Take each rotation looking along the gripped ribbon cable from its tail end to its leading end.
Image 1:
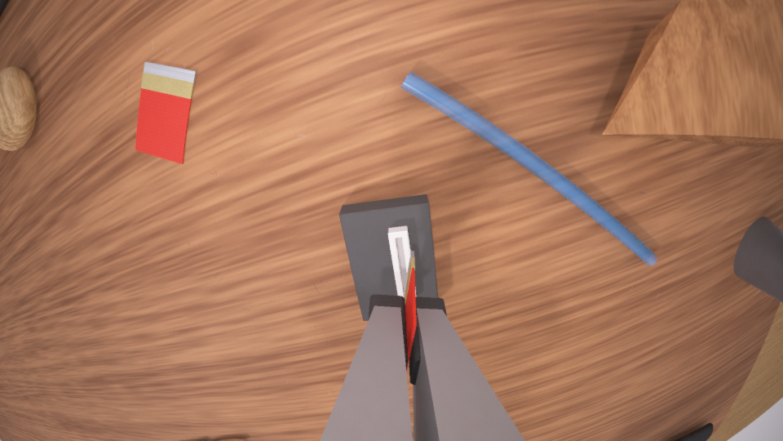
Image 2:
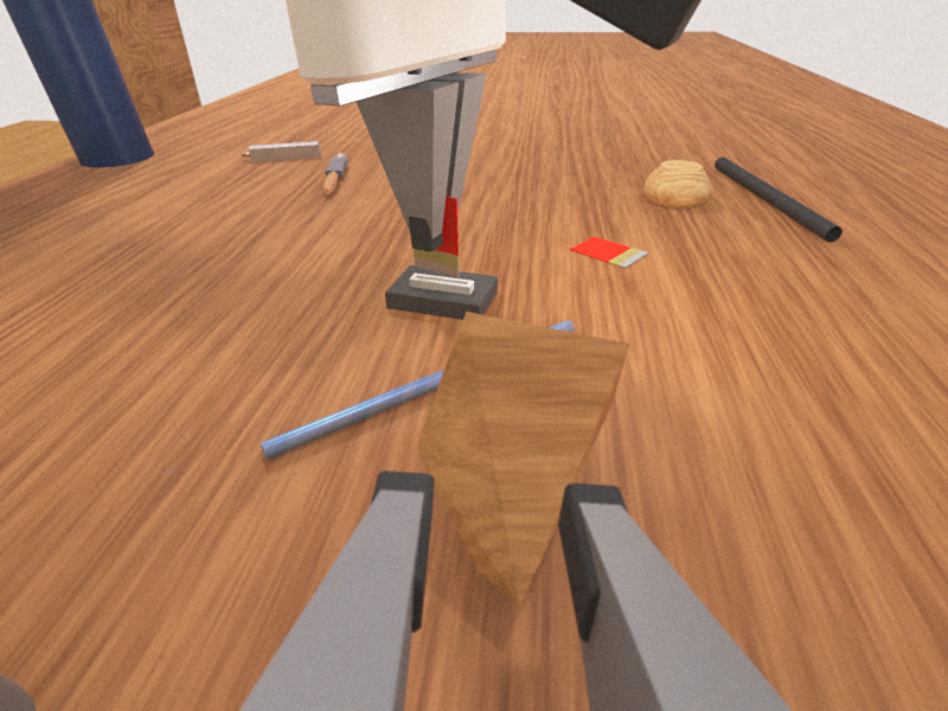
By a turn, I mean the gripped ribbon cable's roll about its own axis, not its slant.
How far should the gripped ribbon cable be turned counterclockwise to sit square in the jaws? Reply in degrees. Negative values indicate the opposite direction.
2
